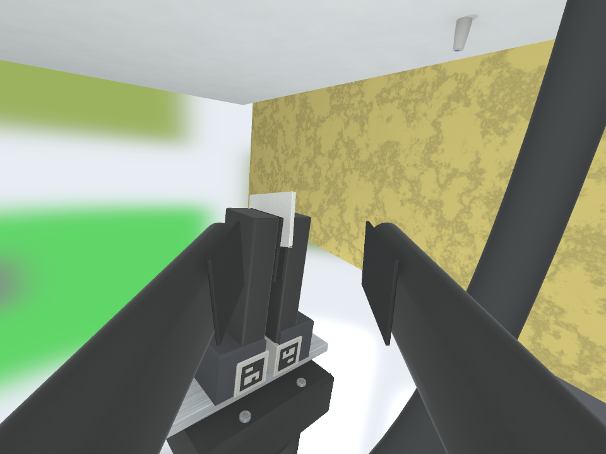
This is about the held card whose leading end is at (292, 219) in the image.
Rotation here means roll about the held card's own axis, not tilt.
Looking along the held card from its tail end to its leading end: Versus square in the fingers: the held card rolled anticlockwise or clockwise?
anticlockwise
